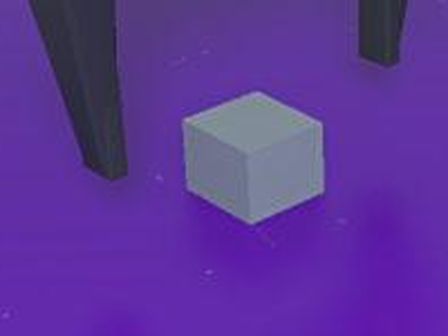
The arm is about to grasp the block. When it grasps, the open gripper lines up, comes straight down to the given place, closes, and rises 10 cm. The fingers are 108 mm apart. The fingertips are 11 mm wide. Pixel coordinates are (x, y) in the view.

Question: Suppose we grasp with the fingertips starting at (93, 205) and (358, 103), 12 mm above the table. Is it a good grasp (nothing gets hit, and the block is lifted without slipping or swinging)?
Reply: Yes
